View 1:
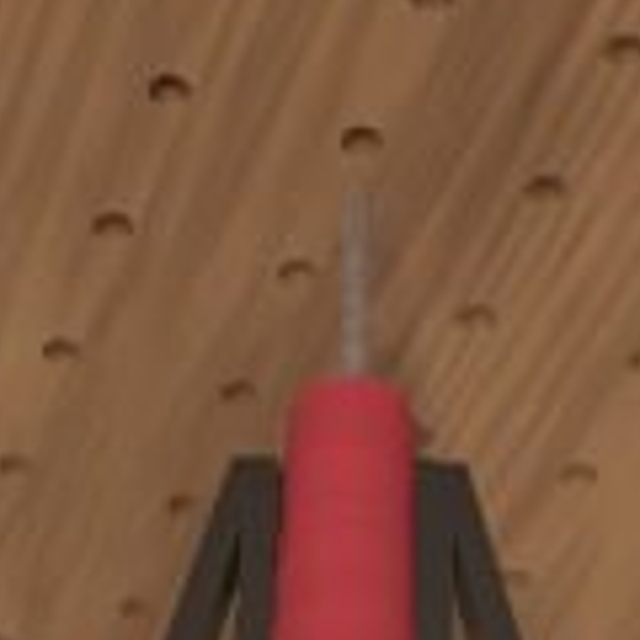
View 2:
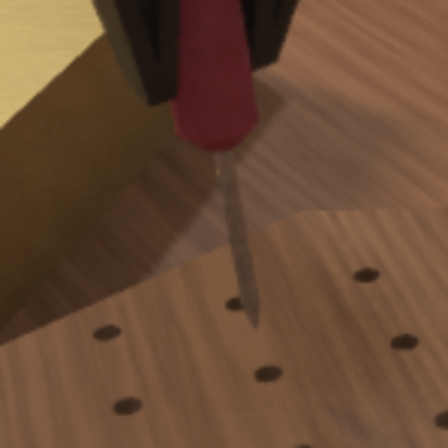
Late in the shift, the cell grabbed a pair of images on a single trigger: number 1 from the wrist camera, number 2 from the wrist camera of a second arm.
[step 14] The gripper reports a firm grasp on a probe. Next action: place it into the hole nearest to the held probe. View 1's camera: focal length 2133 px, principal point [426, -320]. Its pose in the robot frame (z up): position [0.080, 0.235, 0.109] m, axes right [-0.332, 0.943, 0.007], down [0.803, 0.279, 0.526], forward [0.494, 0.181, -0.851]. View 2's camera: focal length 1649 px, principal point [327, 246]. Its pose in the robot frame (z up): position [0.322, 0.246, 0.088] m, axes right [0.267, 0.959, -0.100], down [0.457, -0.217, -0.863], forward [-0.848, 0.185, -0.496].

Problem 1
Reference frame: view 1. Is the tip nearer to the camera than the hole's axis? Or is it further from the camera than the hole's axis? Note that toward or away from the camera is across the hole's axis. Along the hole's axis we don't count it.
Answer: Nearer
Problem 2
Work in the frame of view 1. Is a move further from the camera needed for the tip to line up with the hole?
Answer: Yes
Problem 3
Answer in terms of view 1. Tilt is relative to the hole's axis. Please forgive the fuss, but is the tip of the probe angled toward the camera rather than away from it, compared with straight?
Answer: No
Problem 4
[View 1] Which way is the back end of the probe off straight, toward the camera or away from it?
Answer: Toward the camera, by 4°.
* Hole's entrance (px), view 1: [361, 141]
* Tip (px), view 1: [360, 174]
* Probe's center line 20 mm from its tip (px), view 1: [352, 393]
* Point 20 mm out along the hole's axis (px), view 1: [355, 362]
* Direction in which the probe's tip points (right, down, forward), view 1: [0.00, -0.47, 0.88]
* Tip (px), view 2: [255, 329]
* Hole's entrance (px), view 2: [268, 373]
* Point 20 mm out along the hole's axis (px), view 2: [243, 200]
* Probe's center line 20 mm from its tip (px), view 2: [222, 148]
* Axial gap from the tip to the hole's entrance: 4.7 mm
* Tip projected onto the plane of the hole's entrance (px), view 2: [261, 368]
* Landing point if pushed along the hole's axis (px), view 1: [361, 127]
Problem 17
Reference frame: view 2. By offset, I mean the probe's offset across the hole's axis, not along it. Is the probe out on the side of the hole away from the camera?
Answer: Yes
